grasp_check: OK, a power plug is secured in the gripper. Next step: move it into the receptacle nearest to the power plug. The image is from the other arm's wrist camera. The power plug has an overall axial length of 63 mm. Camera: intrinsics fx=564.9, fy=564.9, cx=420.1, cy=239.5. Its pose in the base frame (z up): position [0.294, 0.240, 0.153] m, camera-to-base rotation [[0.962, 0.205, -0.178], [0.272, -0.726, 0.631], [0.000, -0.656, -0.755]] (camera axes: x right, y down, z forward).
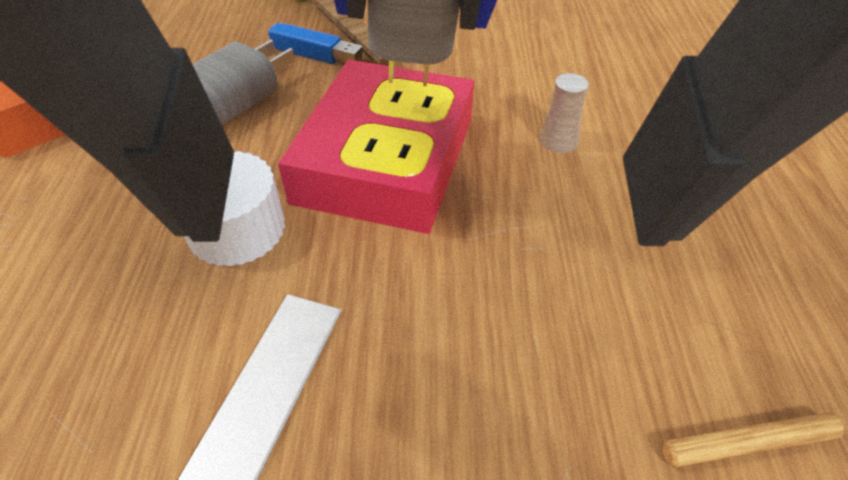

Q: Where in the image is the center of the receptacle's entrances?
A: (411, 99)

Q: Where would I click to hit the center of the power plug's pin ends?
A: (408, 79)

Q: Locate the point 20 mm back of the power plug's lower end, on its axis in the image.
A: (411, 37)

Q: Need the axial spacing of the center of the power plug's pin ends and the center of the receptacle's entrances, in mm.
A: 12

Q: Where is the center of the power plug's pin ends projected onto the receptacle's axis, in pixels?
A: (411, 72)

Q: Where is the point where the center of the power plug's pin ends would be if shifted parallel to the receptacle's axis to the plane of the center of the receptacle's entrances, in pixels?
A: (408, 106)

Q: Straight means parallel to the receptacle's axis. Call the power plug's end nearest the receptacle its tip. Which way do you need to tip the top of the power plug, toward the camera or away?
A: away

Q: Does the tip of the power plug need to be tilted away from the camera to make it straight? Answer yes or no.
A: no

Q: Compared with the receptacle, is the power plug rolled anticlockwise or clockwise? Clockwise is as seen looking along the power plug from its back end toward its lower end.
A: anticlockwise

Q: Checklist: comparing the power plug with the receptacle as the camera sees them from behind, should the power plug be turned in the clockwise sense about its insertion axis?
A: Yes

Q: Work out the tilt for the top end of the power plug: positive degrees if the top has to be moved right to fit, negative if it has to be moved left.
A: -3.8°

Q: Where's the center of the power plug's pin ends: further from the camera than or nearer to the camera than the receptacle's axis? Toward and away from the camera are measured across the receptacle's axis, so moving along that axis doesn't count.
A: nearer

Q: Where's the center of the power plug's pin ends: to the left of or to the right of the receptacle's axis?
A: left

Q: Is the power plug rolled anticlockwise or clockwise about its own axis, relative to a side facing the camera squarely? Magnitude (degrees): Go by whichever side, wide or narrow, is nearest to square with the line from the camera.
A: 0.9° clockwise

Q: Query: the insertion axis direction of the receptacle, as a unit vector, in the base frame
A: [0.00, 0.00, -1.00]

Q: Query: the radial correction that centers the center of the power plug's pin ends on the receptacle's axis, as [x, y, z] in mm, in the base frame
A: [-0.2, 4.9, 0.0]

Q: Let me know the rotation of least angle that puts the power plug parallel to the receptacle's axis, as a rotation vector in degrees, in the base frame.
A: [-11, -7, 0]

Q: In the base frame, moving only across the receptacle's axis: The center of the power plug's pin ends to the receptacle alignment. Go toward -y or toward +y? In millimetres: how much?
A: 5 mm +y

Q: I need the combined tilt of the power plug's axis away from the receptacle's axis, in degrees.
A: 13.6
